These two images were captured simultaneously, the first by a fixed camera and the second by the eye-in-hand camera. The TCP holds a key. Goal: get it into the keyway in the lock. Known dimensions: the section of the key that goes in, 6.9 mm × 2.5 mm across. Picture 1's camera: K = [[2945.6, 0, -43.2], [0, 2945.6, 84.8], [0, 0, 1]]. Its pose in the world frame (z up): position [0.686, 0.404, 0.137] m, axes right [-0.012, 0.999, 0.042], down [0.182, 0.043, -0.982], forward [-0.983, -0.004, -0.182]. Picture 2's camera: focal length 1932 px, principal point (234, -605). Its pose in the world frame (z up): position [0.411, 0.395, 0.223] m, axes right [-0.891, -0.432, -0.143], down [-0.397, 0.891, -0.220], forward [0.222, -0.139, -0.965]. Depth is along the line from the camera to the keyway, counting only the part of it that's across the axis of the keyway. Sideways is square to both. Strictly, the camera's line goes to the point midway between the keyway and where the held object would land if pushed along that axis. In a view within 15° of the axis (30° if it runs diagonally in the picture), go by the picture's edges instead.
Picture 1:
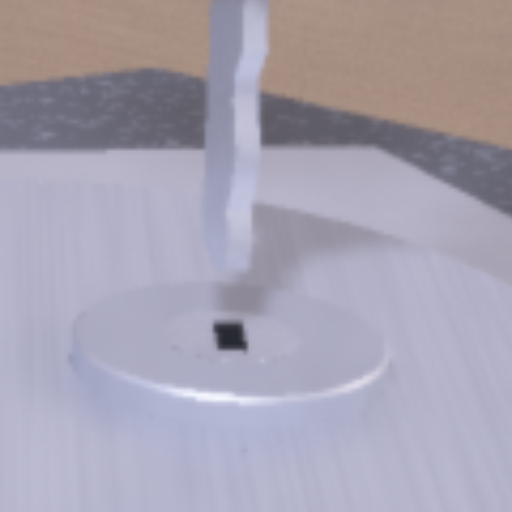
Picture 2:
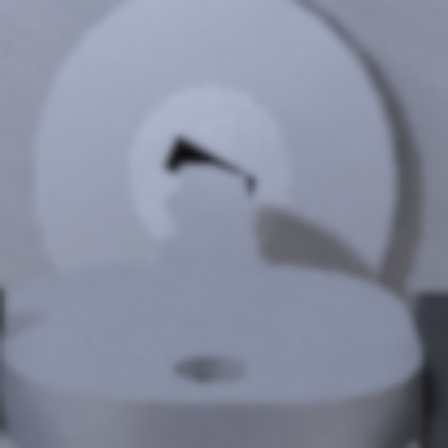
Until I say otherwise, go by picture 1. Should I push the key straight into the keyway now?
No. Swing the key's back end 17° nearer to the camera, pivoting on its tip. Roll it 24° clockwise, as seen from its back end. Then slide it straight in.
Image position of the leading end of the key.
(230, 270)
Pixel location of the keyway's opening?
(230, 336)
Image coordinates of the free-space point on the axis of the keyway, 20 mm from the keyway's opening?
(244, 130)
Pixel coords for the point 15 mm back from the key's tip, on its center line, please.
(236, 108)
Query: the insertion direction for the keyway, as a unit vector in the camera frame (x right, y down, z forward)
[-0.04, 0.96, 0.29]
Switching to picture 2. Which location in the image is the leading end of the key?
(196, 182)
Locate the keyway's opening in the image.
(209, 173)
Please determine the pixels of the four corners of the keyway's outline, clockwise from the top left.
(177, 133), (258, 179), (242, 214), (161, 167)
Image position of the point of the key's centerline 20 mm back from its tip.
(202, 264)
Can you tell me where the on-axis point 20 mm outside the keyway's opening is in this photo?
(136, 208)
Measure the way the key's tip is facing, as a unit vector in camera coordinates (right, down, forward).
[-0.04, 0.14, 0.99]
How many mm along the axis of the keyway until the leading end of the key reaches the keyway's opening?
6.3 mm
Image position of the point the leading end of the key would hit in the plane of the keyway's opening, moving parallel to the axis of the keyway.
(217, 172)
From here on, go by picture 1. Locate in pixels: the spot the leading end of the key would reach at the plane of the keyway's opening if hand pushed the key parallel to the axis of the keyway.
(226, 334)
